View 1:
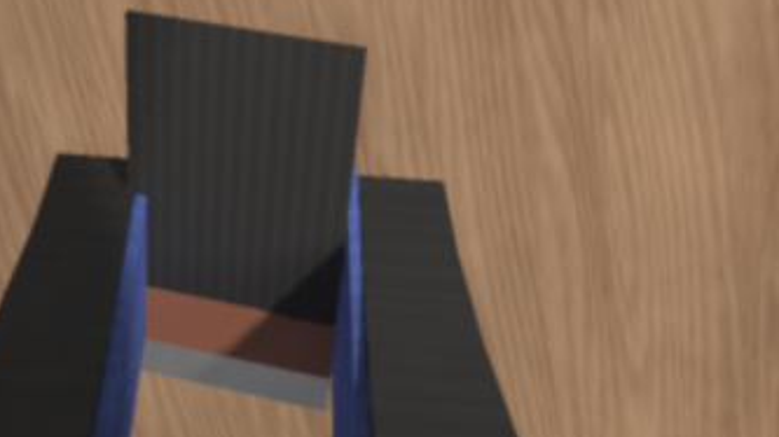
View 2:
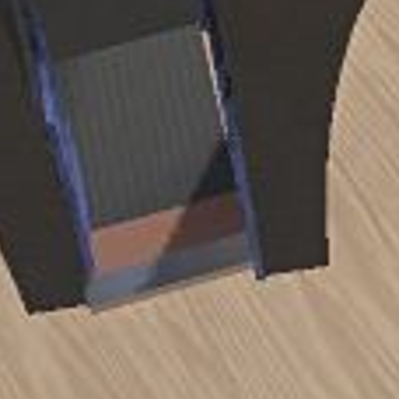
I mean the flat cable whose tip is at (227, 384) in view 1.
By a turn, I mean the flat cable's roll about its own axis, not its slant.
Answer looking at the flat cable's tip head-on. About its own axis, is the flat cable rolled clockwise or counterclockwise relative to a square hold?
Counterclockwise
